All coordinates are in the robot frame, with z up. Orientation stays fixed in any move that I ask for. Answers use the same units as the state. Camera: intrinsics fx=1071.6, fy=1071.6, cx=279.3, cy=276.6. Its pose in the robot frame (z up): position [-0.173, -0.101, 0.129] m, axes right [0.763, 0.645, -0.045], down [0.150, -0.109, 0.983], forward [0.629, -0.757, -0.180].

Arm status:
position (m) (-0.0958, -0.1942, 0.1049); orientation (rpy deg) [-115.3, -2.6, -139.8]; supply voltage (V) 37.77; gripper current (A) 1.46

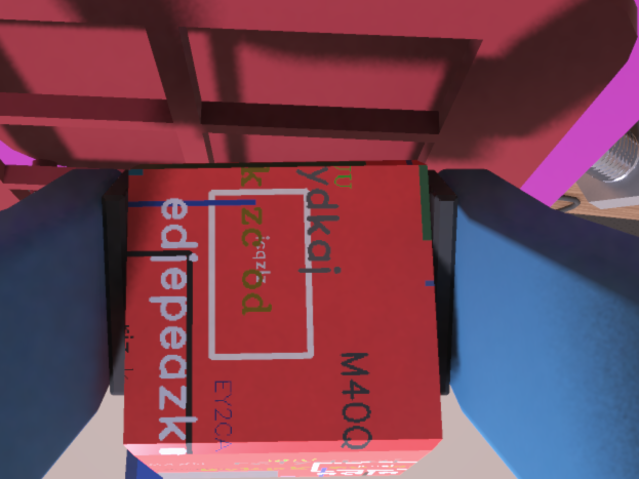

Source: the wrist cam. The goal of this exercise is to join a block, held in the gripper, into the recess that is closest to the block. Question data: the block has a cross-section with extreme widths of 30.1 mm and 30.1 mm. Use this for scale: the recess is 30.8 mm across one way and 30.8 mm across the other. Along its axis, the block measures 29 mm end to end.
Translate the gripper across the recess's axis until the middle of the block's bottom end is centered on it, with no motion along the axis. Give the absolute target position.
(-0.0935, -0.1896, 0.1049)

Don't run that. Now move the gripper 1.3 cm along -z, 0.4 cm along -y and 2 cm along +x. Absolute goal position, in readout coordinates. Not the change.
(-0.0758, -0.1982, 0.0919)
